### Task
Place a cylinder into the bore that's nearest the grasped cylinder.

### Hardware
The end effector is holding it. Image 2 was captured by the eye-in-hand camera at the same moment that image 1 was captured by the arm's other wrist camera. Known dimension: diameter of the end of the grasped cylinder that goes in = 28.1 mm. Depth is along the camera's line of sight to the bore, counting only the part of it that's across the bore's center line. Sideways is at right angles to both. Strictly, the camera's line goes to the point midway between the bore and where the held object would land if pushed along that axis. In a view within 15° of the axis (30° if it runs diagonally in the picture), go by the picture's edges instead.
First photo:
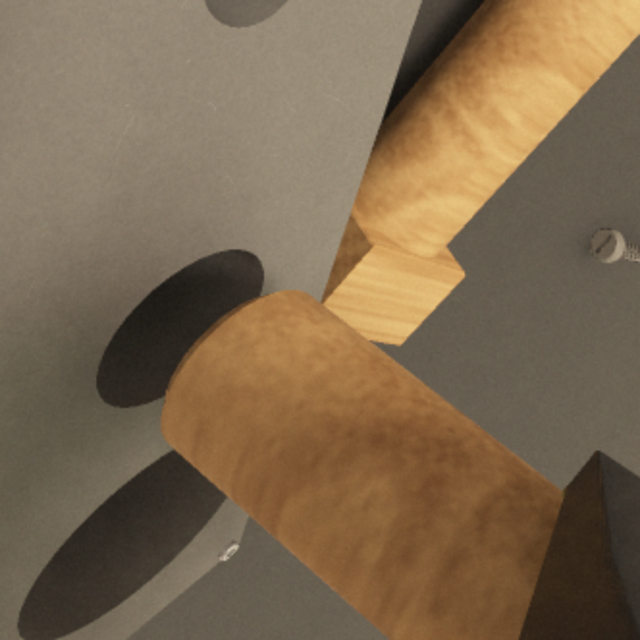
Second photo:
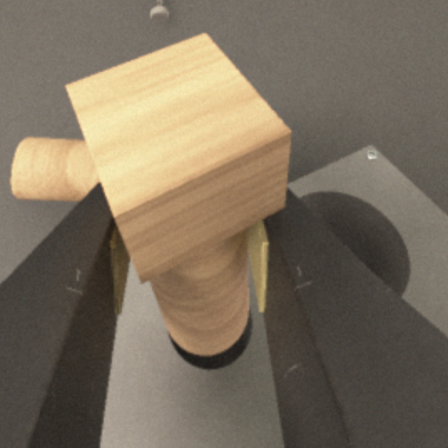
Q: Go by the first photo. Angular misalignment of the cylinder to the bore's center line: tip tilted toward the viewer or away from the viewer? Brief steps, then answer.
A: If it were straight, the cylinder would be seen about 67° from end-on
It's seen about 62° from end-on
Its back end leans 67 - 62 = 5° toward the viewer, so its tip points away from the viewer
Answer: away
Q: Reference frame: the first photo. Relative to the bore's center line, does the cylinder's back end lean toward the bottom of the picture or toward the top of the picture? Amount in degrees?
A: up, 1°
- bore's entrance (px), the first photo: [187, 329]
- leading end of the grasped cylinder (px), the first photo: [236, 362]
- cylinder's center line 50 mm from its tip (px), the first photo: [504, 583]
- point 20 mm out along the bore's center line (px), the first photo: [286, 414]
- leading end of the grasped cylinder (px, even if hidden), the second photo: [206, 306]
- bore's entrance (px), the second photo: [209, 319]
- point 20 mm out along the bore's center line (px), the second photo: [208, 291]
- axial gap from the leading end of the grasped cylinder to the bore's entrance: 9.2 mm
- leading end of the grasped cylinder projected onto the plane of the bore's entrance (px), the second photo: [206, 318]
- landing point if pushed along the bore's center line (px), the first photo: [191, 323]
